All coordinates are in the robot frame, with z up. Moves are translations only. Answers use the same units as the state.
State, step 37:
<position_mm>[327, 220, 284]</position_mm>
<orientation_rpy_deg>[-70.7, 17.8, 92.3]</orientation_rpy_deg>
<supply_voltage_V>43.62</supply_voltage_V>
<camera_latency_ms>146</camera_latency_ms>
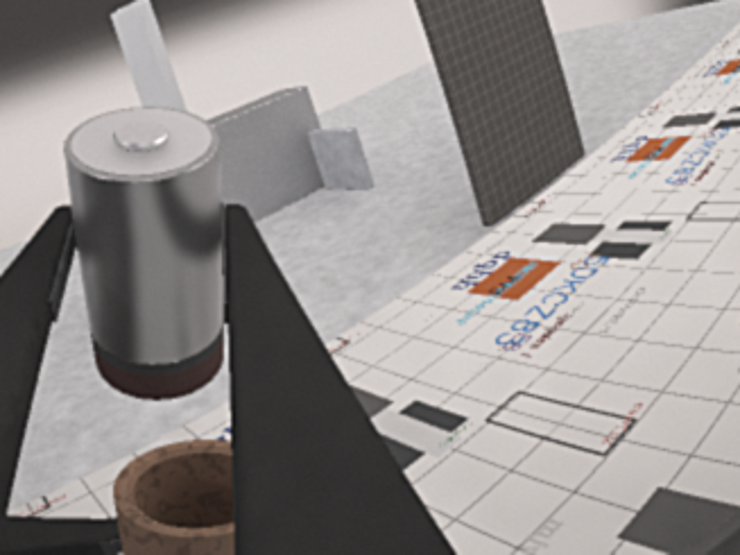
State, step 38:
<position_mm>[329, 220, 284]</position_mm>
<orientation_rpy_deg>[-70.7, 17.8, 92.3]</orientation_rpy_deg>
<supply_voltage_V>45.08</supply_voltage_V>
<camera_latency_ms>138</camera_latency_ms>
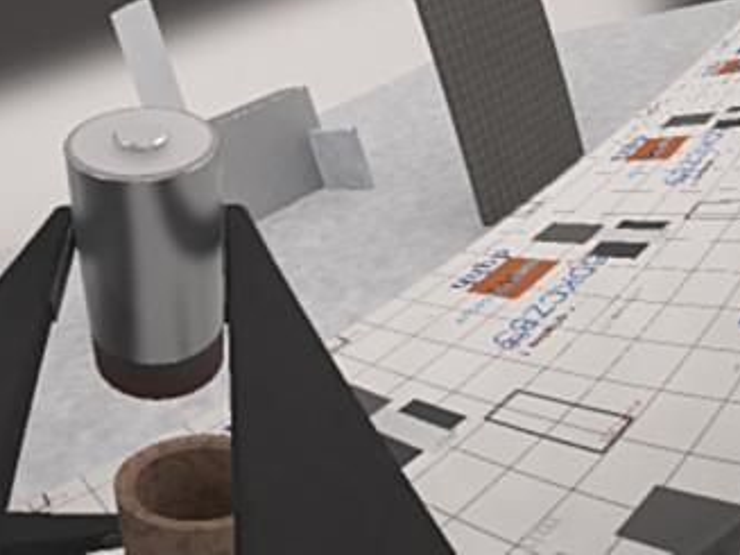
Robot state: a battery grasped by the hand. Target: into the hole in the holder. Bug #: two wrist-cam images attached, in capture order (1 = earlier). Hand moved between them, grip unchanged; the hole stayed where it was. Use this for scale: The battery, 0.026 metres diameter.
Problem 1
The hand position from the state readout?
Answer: [329, 220, 284]
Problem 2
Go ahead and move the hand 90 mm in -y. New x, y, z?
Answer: [329, 130, 284]
